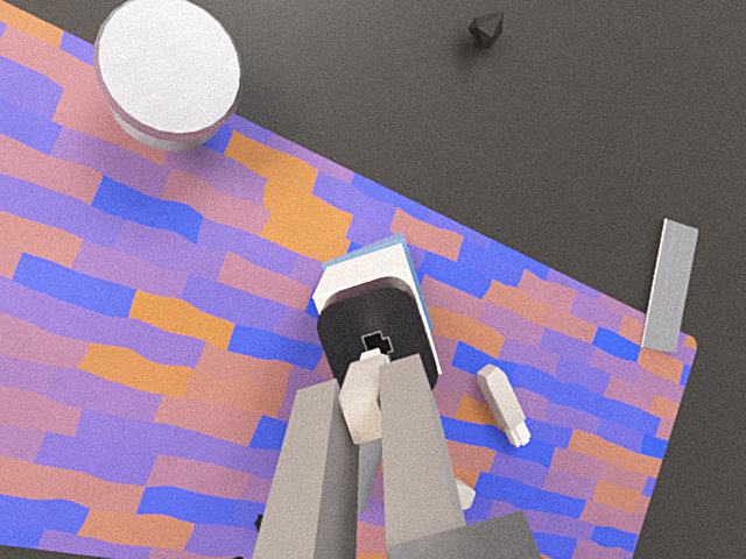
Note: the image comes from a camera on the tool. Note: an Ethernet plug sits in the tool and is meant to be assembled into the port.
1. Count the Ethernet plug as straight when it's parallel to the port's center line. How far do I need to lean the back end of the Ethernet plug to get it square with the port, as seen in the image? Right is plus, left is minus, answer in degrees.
2°

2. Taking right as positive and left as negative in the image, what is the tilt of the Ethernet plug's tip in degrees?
2°

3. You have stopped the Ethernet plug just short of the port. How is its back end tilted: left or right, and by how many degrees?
Left, 2°

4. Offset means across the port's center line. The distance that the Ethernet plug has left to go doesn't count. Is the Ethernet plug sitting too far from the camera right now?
Yes

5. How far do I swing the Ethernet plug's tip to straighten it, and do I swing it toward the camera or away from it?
7°, toward the camera

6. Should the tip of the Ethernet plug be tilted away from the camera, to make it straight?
No

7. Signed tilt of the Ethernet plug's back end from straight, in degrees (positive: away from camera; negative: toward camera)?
-7°
